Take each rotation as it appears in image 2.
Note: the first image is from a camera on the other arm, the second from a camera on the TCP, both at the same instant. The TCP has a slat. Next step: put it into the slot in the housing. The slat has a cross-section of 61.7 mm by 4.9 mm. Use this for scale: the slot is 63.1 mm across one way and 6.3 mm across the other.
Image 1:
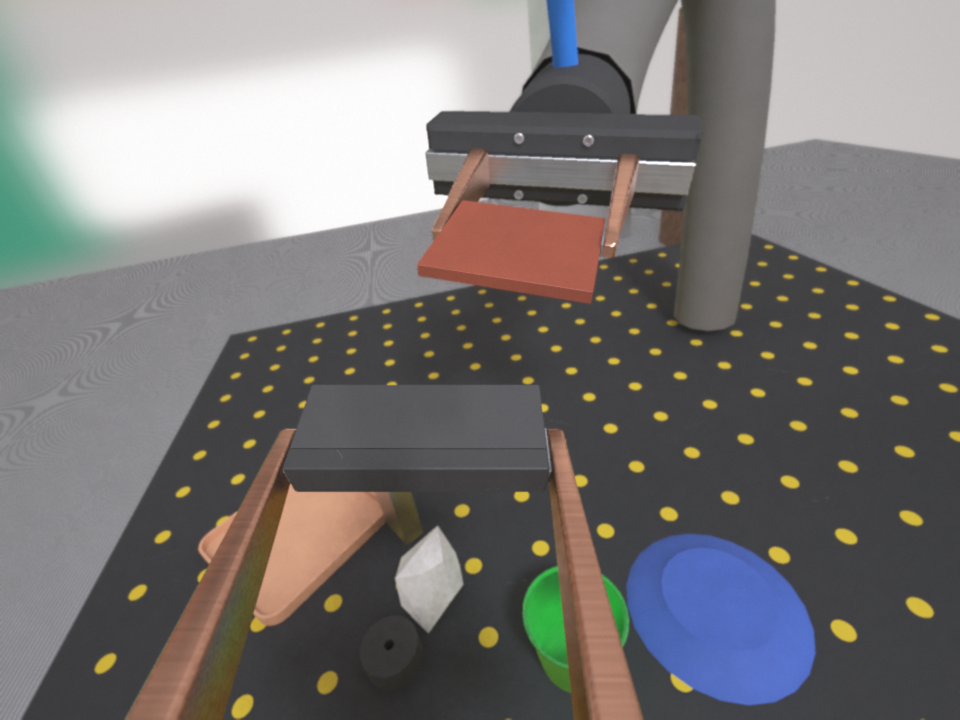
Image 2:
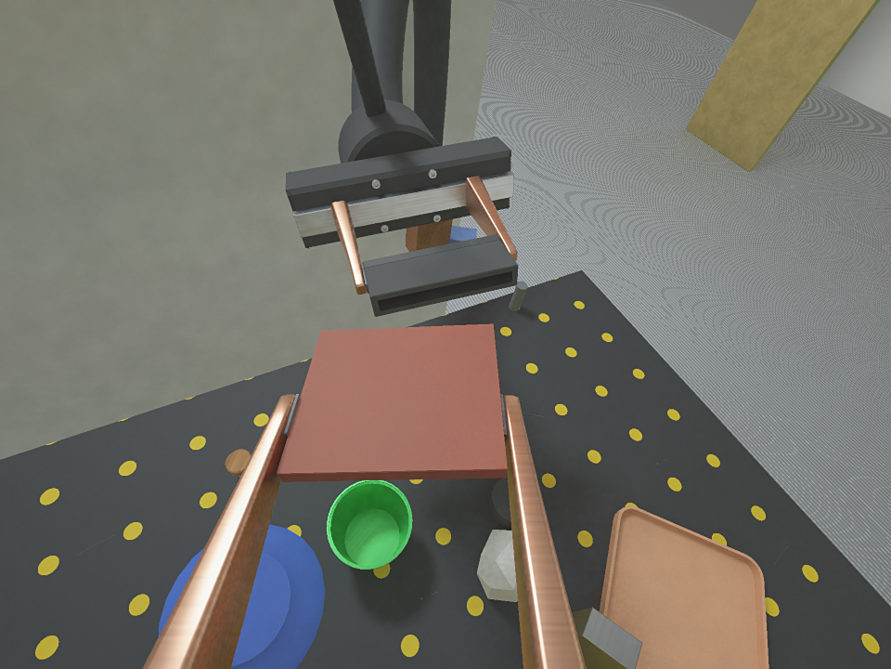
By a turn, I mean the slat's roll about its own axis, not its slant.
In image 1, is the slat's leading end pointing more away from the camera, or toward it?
toward
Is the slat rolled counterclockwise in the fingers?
yes
